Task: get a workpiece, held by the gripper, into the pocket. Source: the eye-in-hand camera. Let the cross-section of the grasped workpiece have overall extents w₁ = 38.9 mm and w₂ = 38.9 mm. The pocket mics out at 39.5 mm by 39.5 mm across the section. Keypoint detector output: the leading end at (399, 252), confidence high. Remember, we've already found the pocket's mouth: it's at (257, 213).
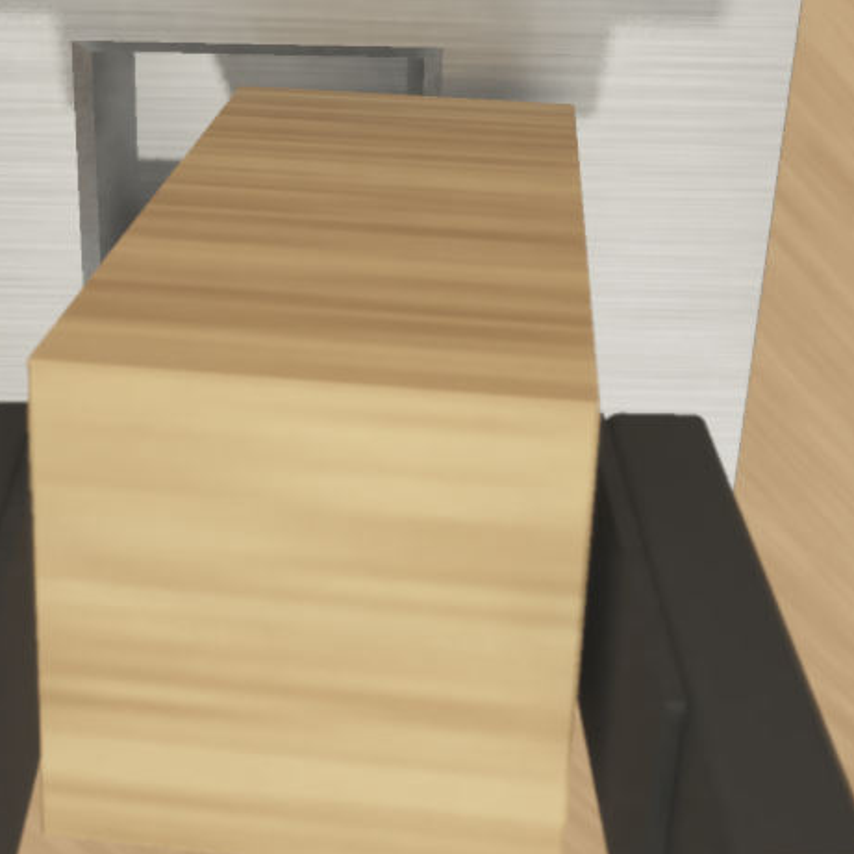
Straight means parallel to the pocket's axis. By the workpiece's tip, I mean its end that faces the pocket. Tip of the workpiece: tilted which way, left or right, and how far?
7° to the right
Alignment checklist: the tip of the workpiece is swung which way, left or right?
right
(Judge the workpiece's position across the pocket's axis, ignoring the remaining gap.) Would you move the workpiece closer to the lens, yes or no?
Yes
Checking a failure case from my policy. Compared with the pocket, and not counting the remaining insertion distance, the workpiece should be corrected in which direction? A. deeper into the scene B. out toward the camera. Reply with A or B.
B
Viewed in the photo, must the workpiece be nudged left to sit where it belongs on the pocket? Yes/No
Yes
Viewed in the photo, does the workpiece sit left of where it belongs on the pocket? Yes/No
No
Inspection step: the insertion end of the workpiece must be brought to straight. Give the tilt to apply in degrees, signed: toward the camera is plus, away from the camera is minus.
6°
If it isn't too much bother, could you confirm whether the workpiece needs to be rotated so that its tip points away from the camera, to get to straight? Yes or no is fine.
No
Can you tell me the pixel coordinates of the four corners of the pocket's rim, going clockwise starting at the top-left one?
(89, 56), (425, 63), (412, 357), (101, 351)
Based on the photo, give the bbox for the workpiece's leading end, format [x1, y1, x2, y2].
[237, 85, 574, 413]
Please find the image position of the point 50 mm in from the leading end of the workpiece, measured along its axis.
(351, 438)
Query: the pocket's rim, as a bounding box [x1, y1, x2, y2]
[89, 56, 425, 357]
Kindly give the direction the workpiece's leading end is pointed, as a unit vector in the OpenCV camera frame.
[0.12, -0.28, 0.95]
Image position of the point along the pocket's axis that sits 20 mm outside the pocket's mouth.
(248, 288)
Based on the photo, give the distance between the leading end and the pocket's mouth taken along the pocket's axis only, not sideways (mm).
5.5 mm
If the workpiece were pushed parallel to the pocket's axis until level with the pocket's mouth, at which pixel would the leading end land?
(397, 232)
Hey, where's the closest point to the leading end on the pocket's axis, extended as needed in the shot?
(254, 232)
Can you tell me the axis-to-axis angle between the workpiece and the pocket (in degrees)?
9°
